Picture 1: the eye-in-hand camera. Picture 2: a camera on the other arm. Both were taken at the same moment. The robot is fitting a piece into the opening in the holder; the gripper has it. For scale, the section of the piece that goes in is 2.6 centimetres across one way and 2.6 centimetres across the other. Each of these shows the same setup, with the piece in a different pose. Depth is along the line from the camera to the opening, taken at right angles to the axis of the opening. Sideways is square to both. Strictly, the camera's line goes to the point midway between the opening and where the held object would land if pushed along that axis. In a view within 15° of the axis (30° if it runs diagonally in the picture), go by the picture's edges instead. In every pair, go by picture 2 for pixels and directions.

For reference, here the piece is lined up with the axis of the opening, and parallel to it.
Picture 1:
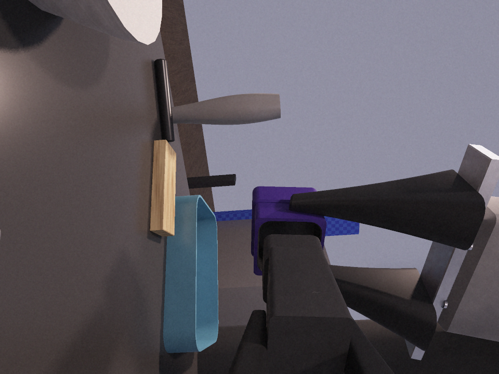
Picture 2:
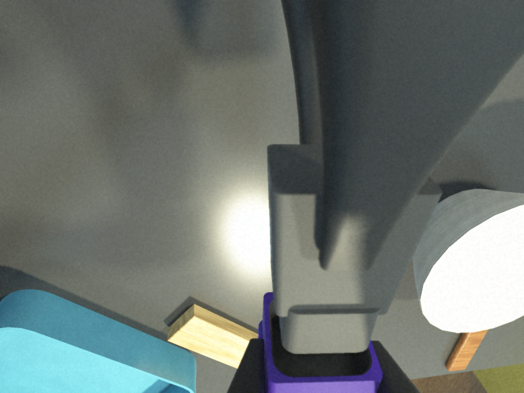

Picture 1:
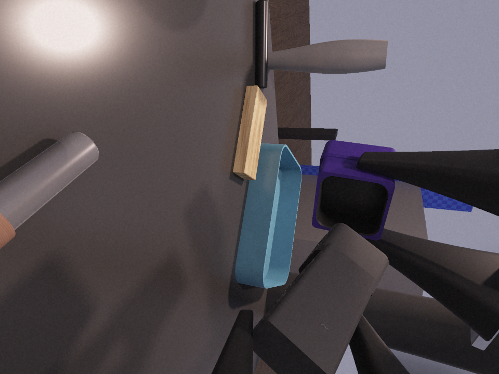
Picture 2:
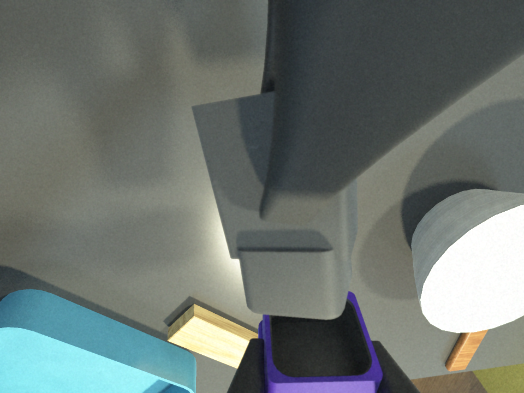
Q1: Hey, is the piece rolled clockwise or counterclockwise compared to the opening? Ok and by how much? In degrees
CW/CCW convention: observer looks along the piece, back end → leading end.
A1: clockwise, 22 deg
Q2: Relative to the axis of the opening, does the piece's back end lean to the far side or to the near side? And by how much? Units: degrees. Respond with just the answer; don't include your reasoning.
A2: far side, 16 deg
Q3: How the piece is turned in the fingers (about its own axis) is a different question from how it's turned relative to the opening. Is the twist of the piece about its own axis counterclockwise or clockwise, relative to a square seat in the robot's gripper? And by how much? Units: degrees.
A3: clockwise, 15 deg
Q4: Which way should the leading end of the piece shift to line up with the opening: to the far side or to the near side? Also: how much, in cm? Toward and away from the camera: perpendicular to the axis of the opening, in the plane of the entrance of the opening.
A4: far side, 0.57 cm
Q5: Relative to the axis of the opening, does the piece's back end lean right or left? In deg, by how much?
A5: left, 14 deg
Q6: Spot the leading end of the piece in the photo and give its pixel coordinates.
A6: [302, 291]
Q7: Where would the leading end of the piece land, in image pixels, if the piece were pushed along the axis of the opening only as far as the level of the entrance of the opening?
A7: [296, 341]
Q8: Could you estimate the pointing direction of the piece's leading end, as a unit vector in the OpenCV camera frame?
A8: [0.14, 0.96, 0.23]

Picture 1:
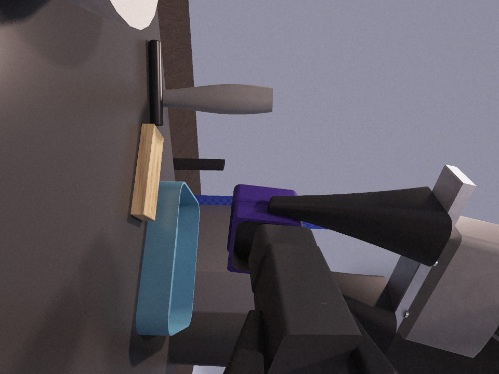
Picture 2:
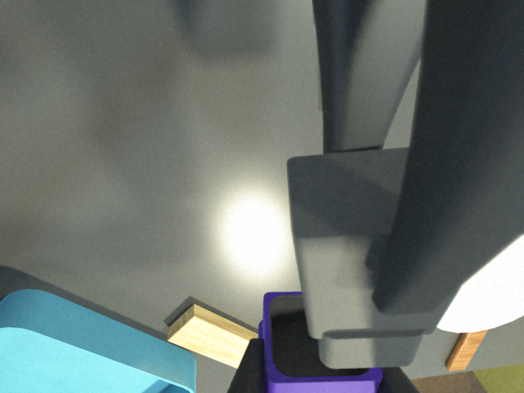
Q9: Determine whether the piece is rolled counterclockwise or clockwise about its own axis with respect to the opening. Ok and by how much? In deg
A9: clockwise, 4 deg
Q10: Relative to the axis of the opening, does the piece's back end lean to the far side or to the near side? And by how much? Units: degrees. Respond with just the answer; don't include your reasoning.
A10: near side, 11 deg
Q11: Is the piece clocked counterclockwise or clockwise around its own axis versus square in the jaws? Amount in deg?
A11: clockwise, 10 deg
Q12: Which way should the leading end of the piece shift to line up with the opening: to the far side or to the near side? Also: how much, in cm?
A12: far side, 0.11 cm
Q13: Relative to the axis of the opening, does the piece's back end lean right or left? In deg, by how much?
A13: left, 4 deg
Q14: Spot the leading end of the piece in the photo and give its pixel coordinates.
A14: [358, 325]
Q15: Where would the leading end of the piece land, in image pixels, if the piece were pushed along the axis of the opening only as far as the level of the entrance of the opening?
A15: [353, 345]
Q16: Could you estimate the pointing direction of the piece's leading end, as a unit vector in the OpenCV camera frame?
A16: [0.11, 0.76, 0.65]
